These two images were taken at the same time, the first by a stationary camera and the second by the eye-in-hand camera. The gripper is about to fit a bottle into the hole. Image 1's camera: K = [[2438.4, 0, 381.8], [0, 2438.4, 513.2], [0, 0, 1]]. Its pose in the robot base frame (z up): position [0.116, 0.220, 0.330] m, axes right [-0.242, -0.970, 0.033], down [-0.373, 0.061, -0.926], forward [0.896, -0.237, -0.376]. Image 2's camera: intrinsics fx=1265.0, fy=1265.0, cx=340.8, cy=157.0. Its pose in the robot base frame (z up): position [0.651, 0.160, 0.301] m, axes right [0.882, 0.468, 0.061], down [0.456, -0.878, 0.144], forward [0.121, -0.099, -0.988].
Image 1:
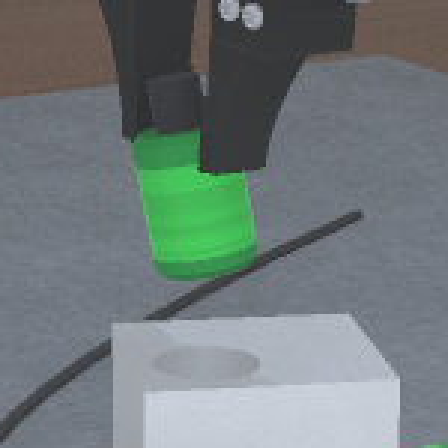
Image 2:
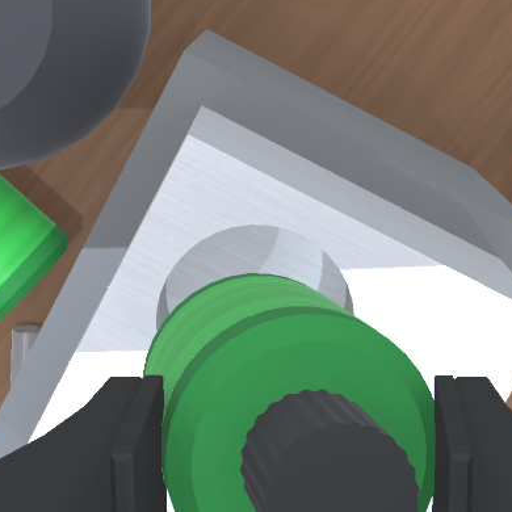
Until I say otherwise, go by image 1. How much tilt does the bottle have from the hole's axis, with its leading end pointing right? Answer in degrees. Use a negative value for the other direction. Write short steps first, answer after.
Leading end at [208, 268]
30 mm back along its center line: [185, 145]
If it were straight, that would be at [209, 144]
The difference has a component of 24.0 px left
At about 4.27 px/mm, that's 24.0 / 4.27 = 5.6 mm
Its back end leans asin(5.6 / 30) = 11° that way, so its leading end points right
=> 11
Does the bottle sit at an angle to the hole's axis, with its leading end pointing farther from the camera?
no
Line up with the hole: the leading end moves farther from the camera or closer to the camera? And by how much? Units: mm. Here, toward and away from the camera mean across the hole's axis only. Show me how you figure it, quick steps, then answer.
Image 1: leading end at [208, 268], hole at [206, 363]
Image 2: leading end at [251, 380], hole at [255, 321]
Let g be the gap along the axis, d the offset away from image 1's camera, and s the offset to the right in image 1
s ≈ 0.3 mm
In image 1 it looks 22.7 mm out along the axis: 0.95 g + 0.32 d = 22.7
In image 2 it looks -0.4 mm across the axis (right is positive): 0.8 d - 0.59 s = -0.4
Solving: g = 24.0 mm, d = -0.3 mm
=> farther, 0.3 mm
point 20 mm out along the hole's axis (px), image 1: [207, 284]
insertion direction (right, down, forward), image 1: [-0.03, 0.93, 0.38]
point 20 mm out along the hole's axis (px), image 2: [254, 368]
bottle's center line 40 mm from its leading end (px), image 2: [325, 479]
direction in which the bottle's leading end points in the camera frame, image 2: [-0.22, -0.03, 0.97]
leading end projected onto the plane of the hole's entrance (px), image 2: [253, 322]
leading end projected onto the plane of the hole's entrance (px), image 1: [208, 363]
